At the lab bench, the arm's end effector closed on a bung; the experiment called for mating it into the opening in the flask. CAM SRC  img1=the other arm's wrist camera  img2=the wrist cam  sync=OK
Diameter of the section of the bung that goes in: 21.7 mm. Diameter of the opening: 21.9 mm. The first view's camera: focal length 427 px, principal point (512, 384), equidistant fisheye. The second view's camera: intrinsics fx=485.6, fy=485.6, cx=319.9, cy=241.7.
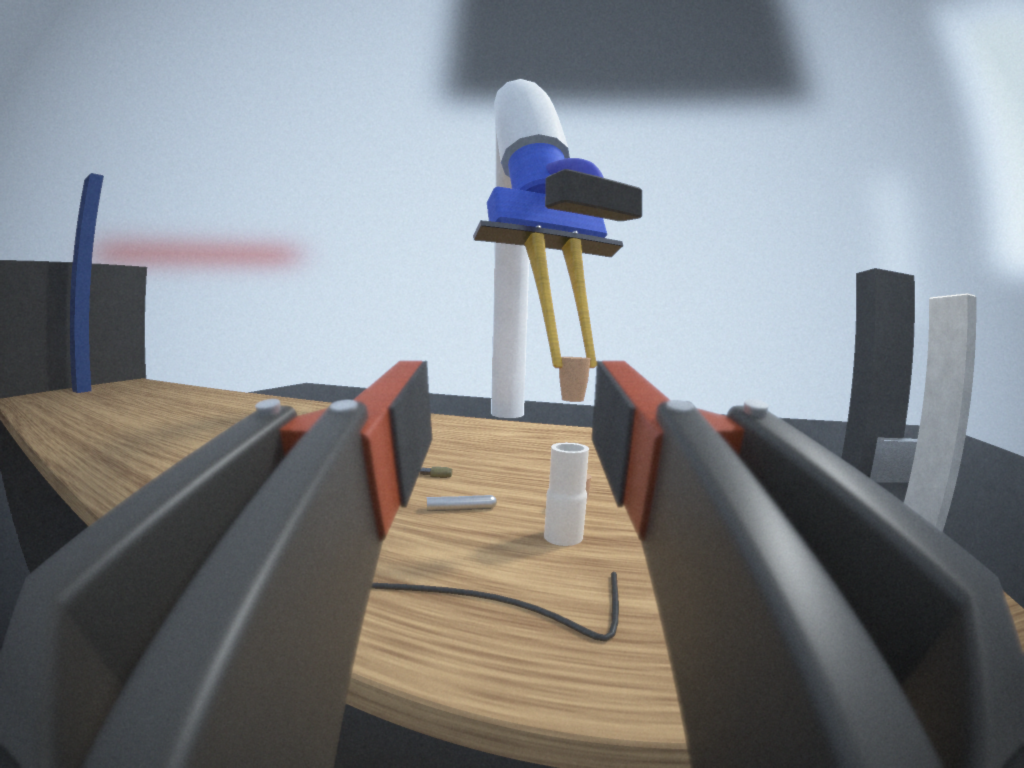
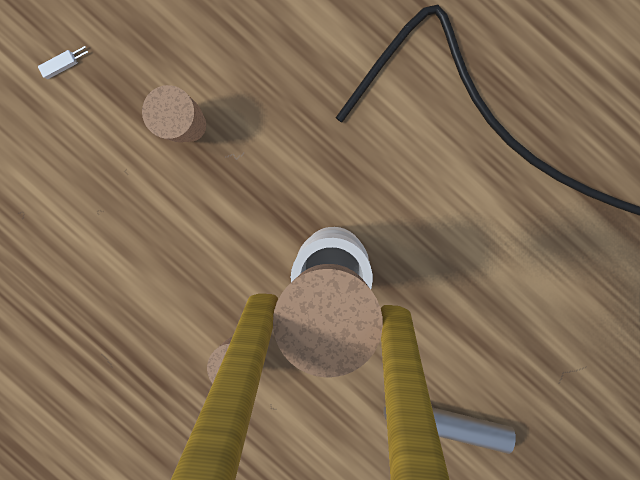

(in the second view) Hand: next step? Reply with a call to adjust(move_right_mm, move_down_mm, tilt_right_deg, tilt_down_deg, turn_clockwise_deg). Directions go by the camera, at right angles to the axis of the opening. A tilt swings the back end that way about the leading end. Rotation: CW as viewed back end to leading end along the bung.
adjust(0.0, 0.0, 0, 0, 0)
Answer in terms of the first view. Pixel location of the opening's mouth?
(570, 447)
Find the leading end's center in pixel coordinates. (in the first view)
(572, 400)
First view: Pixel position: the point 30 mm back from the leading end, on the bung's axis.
(574, 359)
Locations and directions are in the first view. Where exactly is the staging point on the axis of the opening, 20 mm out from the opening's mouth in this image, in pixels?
(571, 421)
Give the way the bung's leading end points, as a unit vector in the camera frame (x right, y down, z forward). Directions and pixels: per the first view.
[-0.03, 0.99, 0.12]
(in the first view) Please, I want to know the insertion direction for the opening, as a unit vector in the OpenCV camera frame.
[-0.03, 0.99, 0.12]
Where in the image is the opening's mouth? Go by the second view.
(331, 278)
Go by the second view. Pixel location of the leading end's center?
(329, 296)
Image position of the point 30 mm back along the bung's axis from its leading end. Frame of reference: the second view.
(327, 321)
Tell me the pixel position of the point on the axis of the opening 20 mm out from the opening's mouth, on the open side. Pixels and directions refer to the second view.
(330, 287)
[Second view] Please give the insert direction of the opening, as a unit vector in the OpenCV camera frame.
[0.03, -0.06, 1.00]
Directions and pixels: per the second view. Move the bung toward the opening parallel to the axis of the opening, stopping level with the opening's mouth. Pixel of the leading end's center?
(331, 278)
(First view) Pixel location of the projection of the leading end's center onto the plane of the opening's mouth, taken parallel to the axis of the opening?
(570, 447)
